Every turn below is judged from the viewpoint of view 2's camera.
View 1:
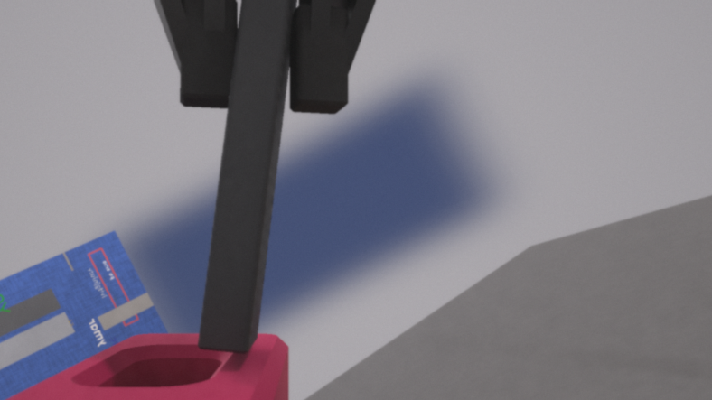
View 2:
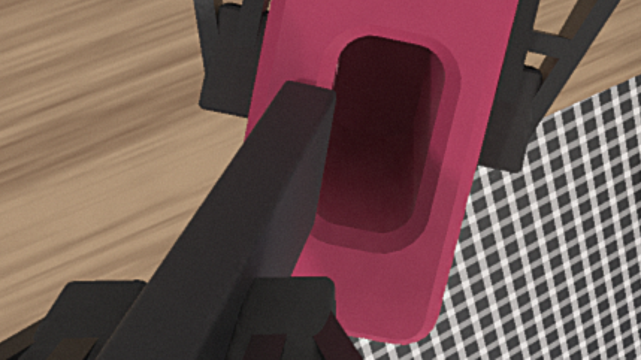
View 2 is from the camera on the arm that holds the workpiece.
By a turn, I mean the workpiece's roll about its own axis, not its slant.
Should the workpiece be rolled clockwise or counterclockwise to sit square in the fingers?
counterclockwise

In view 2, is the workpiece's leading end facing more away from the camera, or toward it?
away

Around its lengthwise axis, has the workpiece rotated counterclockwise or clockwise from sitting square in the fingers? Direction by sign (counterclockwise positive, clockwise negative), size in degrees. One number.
-12
